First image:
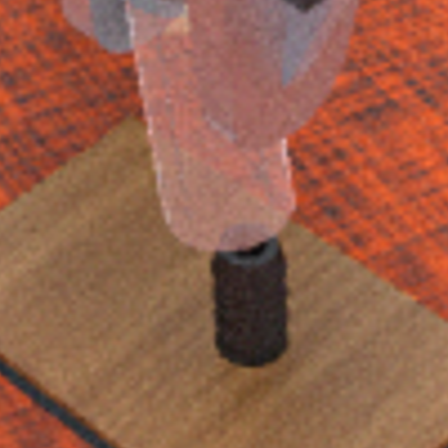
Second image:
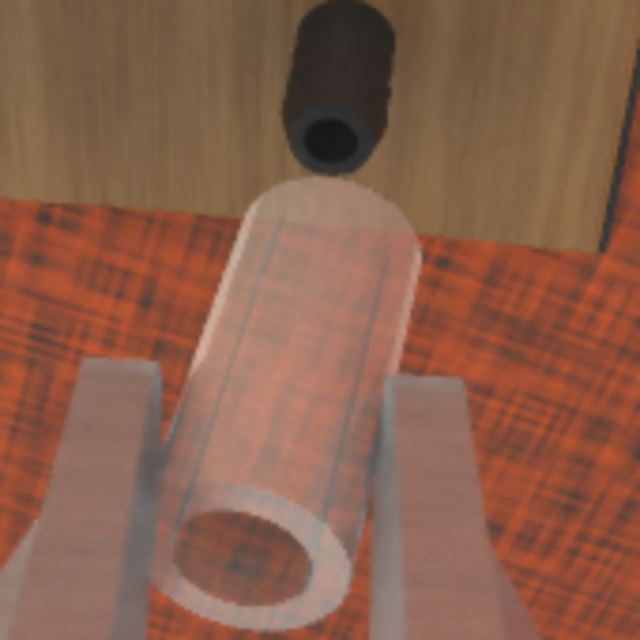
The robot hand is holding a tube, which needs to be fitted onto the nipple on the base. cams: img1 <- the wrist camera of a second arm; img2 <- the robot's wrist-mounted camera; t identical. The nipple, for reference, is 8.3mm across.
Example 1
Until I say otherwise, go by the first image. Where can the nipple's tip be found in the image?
x=248, y=244
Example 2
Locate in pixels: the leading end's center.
x=228, y=208
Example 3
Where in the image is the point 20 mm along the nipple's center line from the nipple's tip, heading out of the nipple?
x=242, y=105
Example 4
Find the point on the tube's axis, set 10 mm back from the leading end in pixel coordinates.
x=217, y=134
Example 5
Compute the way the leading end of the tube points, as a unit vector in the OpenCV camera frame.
[0.16, 0.76, 0.62]
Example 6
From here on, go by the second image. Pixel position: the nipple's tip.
x=330, y=141
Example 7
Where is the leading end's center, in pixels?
x=330, y=248
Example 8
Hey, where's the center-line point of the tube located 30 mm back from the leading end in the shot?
x=240, y=559
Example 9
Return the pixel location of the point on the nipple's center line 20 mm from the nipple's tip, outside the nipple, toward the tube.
x=305, y=309
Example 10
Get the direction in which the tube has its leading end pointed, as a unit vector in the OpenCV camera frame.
[0.20, -0.73, 0.65]
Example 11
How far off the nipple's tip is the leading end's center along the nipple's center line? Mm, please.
8.7 mm
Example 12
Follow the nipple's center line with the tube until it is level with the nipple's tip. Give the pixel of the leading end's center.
x=340, y=180
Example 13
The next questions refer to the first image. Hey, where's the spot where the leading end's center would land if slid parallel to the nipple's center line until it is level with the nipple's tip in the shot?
x=231, y=266
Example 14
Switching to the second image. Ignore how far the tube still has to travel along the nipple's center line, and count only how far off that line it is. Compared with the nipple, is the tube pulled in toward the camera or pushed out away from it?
Pushed out
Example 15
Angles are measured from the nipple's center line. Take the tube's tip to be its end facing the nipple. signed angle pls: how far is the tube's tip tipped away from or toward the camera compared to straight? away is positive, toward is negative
-2°
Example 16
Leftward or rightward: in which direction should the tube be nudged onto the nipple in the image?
Leftward
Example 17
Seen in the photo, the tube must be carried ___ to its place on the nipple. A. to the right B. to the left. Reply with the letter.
B
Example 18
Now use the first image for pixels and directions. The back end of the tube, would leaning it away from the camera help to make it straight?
No
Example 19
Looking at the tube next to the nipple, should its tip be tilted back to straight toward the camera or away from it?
Its tip should be tilted back away from the camera.
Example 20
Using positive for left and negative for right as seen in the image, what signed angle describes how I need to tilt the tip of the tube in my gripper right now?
5°
